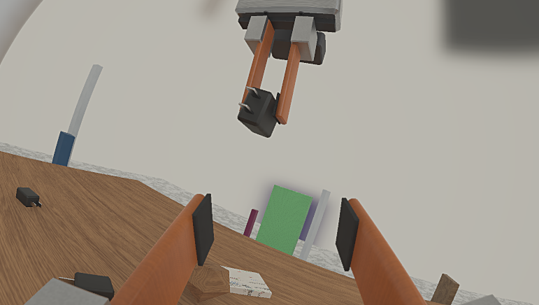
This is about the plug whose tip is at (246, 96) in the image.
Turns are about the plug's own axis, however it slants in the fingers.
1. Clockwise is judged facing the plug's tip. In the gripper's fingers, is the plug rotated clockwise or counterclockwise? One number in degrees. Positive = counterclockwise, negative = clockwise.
-10.8

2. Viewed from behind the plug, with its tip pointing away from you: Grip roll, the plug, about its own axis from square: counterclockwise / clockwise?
counterclockwise

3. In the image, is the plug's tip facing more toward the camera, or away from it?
toward
